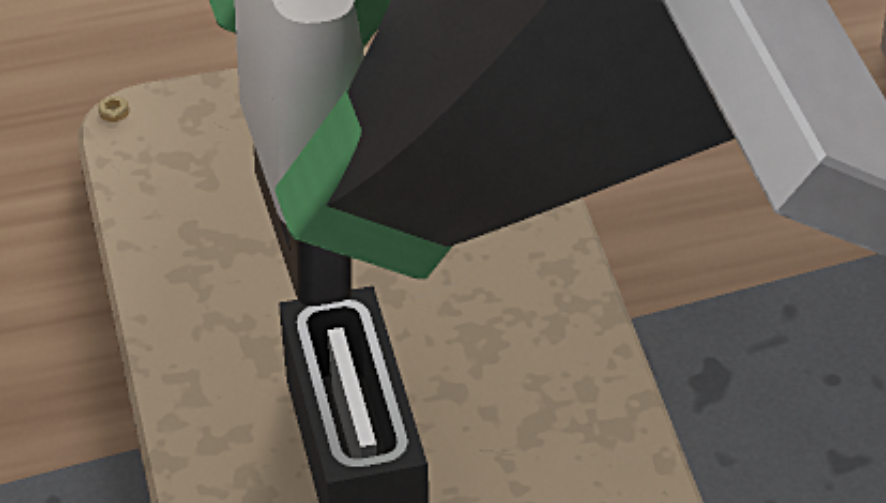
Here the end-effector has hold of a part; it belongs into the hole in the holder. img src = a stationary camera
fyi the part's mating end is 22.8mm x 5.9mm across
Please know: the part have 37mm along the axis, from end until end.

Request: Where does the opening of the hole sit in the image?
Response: (351, 381)
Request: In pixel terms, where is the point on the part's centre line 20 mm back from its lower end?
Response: (299, 86)
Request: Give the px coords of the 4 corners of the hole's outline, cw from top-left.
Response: (303, 313), (357, 304), (400, 451), (344, 462)
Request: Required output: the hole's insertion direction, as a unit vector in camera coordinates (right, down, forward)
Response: [0.00, 0.64, 0.77]
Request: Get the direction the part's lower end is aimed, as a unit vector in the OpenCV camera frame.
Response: [-0.05, 0.63, 0.77]
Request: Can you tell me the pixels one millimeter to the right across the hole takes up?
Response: 9.0
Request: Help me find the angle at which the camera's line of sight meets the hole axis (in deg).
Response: 43.0
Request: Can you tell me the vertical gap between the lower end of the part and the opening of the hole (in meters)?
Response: 0.019
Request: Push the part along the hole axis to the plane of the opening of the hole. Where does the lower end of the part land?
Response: (313, 354)
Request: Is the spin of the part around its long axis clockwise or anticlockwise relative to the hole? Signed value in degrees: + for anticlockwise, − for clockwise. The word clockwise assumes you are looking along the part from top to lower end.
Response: 2.5
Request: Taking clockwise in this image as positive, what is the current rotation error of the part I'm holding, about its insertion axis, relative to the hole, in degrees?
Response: -2.5°
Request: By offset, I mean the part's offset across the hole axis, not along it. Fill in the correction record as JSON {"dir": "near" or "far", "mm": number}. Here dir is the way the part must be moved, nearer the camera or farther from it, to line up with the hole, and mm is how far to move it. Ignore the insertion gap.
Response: {"dir": "near", "mm": 4}
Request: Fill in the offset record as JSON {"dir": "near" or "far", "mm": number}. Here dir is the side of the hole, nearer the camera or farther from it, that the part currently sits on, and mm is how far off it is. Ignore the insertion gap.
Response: {"dir": "far", "mm": 4}
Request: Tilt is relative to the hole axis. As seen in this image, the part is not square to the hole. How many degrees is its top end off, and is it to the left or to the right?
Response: 2.8 degrees, to the right
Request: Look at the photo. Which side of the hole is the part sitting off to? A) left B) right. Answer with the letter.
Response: A
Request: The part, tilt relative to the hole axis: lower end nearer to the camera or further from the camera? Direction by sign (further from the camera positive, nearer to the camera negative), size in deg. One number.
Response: 0.6
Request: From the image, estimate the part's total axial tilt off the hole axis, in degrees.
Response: 2.9
